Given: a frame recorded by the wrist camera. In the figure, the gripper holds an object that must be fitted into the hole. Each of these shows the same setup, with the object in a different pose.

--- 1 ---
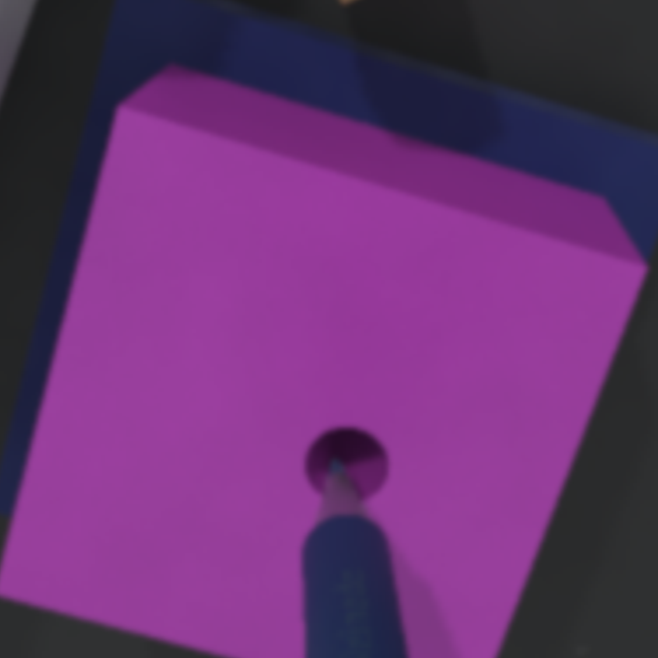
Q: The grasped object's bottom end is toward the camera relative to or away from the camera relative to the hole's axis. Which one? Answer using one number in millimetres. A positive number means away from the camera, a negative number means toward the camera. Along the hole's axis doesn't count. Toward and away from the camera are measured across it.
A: -0.3
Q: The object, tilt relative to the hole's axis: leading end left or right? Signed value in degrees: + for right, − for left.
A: -6
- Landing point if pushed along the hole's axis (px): (336, 462)

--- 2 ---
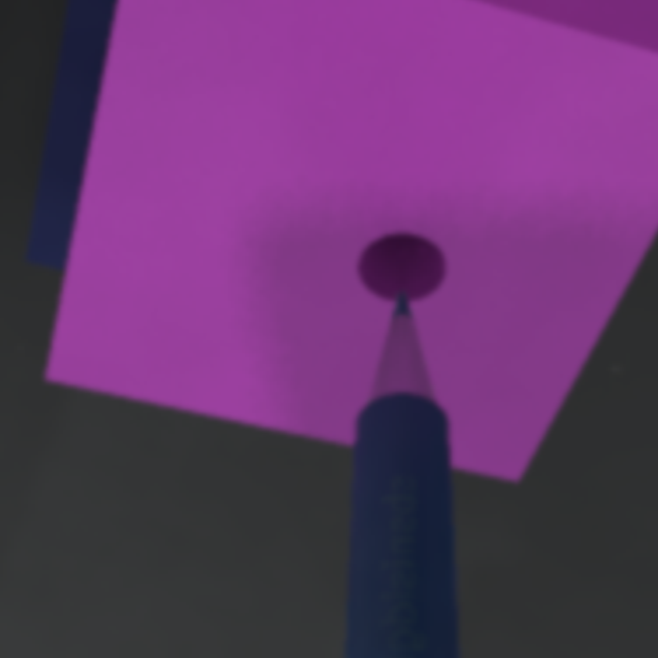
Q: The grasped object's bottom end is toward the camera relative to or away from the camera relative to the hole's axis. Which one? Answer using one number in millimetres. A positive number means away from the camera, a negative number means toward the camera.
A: 0.0
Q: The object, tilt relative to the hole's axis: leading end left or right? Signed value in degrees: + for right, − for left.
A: 0
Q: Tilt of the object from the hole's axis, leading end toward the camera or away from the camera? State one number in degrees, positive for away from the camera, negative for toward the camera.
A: 0
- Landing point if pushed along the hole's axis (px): (402, 268)

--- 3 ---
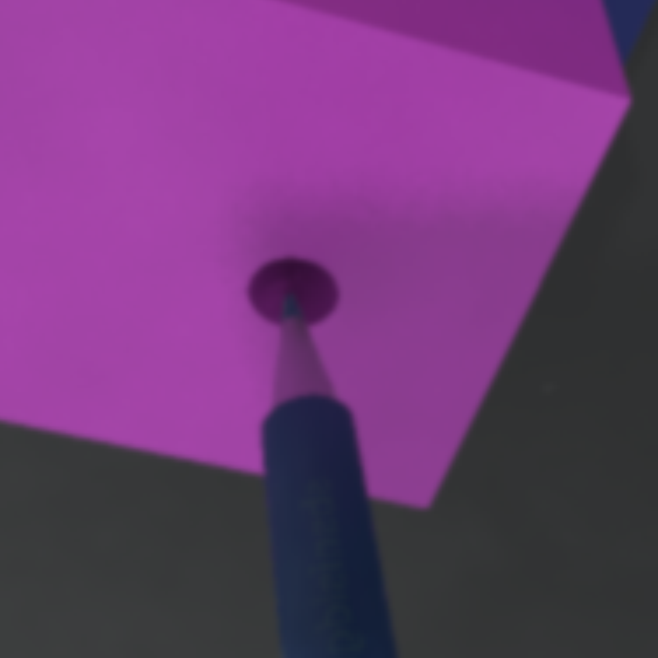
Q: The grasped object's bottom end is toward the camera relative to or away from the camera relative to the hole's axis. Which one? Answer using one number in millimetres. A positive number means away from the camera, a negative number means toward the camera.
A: -0.1
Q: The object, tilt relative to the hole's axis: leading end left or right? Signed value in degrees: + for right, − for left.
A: -9
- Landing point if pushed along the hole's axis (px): (289, 292)

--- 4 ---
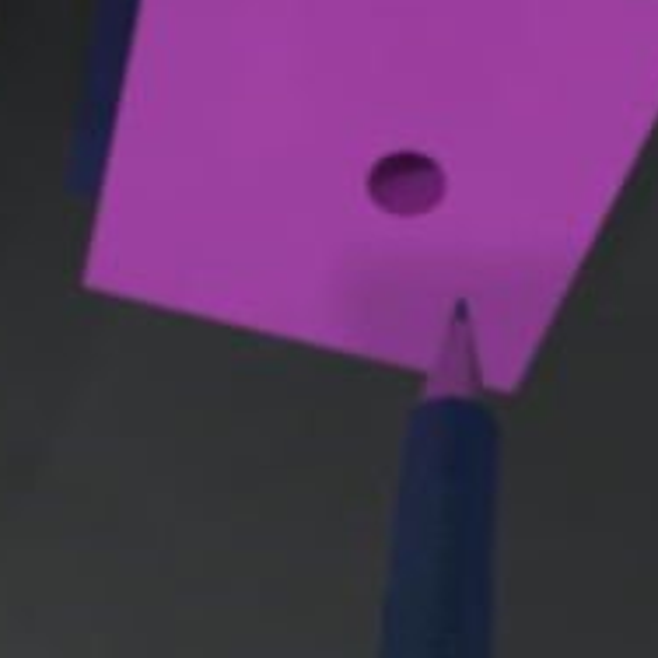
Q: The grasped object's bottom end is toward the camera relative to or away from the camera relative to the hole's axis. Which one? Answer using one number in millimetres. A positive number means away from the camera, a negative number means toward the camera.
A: +0.2
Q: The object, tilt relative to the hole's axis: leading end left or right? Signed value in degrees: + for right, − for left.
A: +3
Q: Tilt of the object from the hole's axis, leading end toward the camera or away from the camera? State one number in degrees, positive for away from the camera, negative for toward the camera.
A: 0
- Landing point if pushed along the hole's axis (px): (459, 186)

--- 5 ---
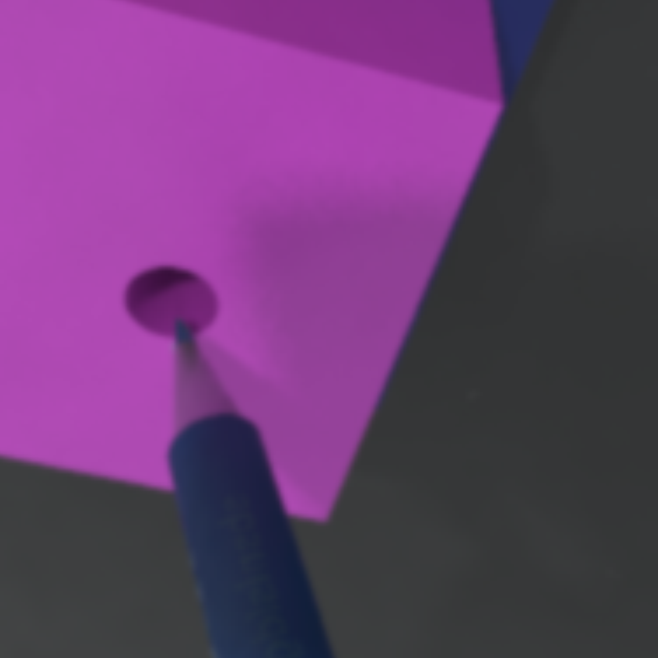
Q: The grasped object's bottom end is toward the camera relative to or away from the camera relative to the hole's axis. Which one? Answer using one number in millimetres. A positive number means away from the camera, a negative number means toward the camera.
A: +2.5
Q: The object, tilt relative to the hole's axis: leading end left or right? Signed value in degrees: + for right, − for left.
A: -18
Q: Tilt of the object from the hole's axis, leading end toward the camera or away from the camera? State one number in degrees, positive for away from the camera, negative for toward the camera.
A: +6
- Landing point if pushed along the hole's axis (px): (179, 320)

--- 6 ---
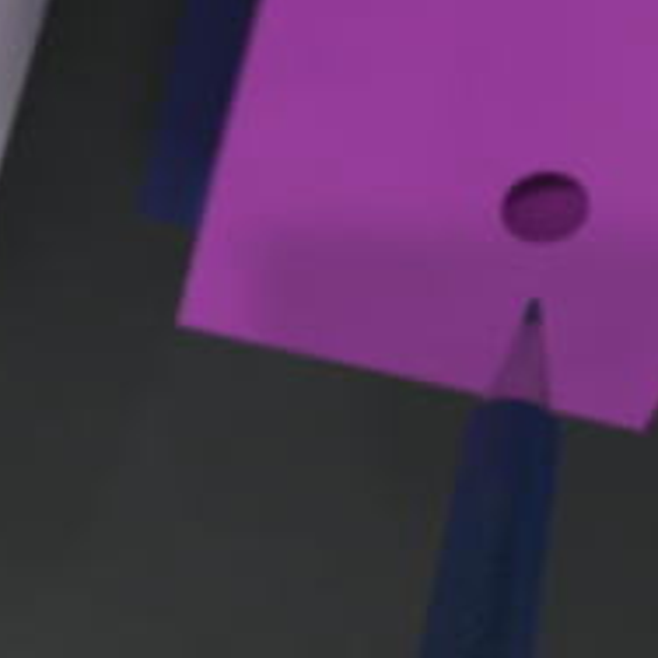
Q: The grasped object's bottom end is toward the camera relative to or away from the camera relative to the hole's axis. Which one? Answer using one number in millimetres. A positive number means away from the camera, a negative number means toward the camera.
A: +5.8
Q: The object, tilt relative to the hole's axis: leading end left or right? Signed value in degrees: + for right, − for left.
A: +11
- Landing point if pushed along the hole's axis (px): (528, 247)

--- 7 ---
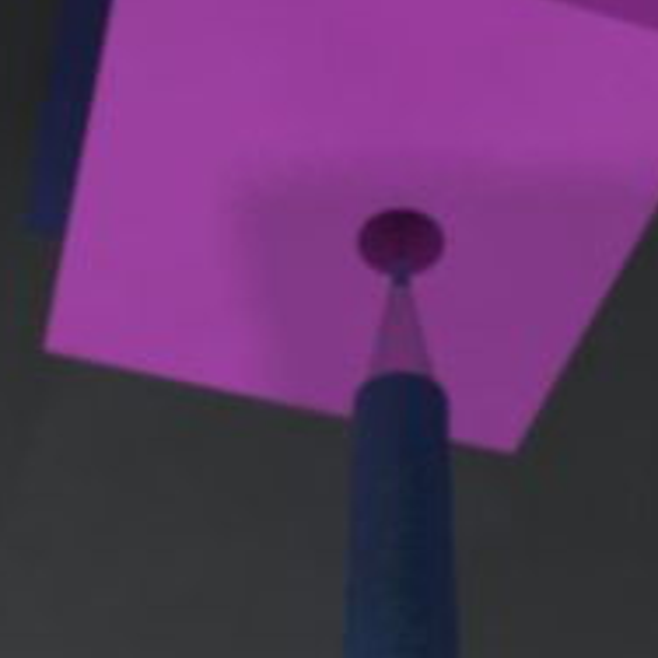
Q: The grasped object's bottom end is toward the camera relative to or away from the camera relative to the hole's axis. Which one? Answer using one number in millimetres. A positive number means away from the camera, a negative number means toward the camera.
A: -3.1
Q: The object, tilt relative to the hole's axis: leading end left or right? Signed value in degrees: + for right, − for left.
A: 0
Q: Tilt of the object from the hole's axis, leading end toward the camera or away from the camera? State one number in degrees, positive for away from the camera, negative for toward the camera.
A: -2
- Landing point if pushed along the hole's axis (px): (400, 224)

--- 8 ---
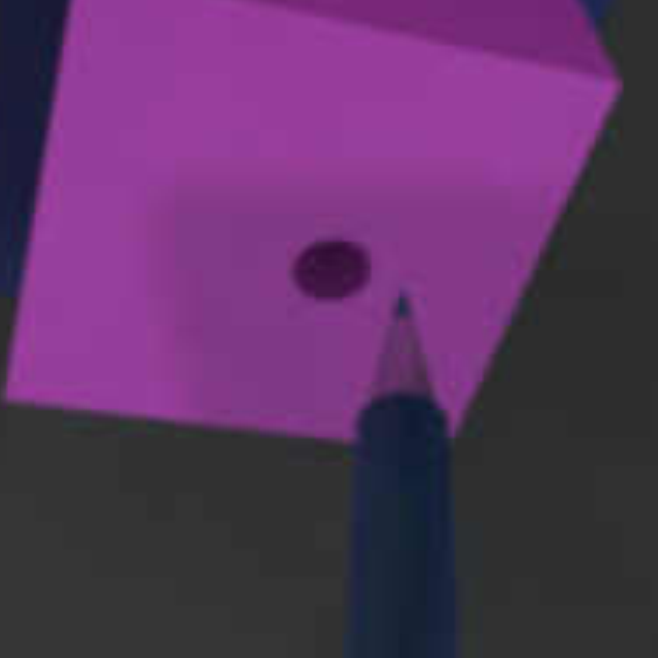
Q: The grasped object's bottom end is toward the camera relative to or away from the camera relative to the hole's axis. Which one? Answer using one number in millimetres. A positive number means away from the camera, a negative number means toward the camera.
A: -9.9
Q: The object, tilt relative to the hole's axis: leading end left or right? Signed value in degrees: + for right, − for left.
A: +7
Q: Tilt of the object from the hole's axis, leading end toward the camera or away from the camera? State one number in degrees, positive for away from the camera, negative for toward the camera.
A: +2
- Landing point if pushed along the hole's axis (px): (385, 206)
